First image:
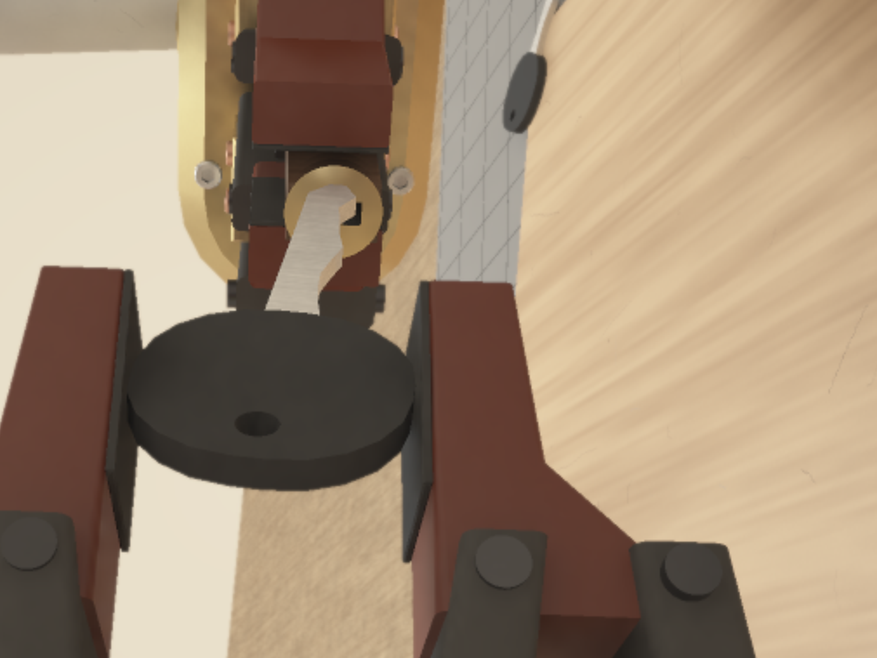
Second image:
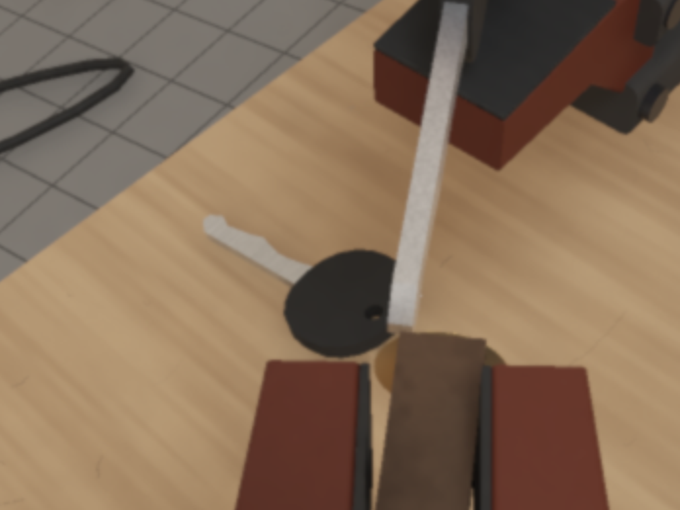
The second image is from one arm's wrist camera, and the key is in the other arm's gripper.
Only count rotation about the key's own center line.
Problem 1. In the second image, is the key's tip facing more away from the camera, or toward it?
toward
